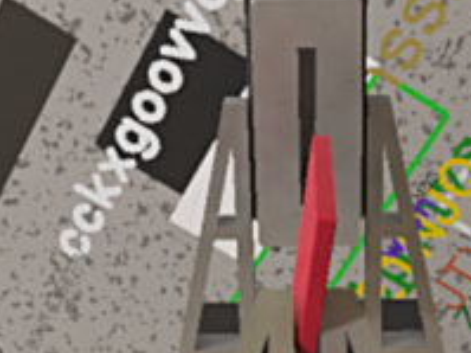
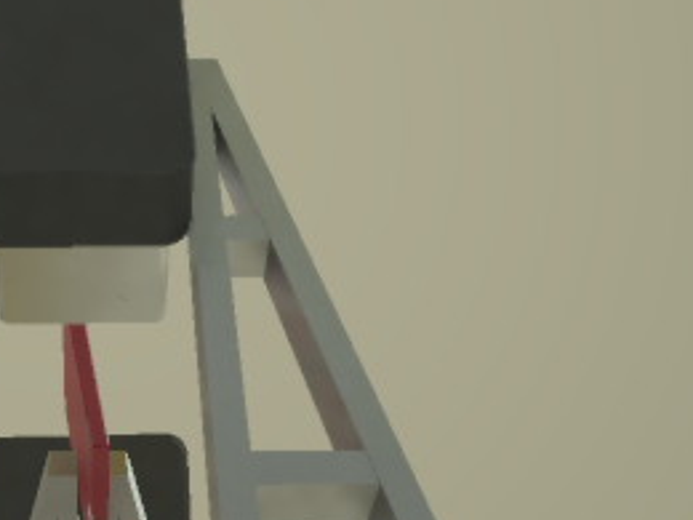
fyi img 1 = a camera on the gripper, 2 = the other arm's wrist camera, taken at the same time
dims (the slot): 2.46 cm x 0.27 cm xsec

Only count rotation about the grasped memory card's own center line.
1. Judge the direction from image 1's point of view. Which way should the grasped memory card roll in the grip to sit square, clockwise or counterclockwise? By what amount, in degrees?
counterclockwise, 9°
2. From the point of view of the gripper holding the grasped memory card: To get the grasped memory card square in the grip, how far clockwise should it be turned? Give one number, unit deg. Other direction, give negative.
-9
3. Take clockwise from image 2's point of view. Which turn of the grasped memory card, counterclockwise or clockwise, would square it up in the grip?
clockwise
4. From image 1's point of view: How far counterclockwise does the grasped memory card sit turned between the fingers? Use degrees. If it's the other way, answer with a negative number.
-9
